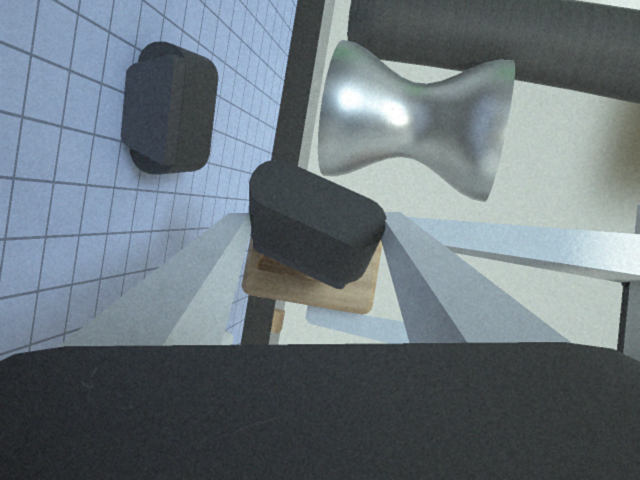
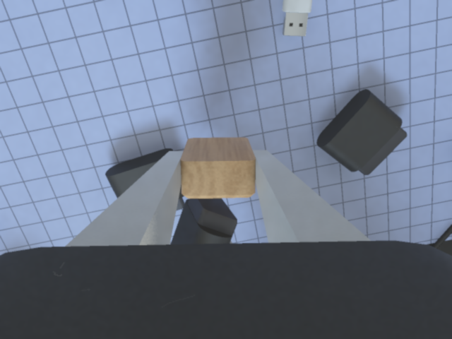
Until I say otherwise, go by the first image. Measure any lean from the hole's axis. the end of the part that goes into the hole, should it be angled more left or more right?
right
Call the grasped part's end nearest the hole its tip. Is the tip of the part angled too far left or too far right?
Too far left
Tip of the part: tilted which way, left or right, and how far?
6° to the left
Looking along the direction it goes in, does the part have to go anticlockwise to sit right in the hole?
Yes
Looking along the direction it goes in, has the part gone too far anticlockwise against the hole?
No
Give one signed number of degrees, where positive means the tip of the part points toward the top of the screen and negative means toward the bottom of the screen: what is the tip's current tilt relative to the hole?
-20
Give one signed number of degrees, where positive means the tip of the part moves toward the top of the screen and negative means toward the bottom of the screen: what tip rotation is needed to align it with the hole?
20
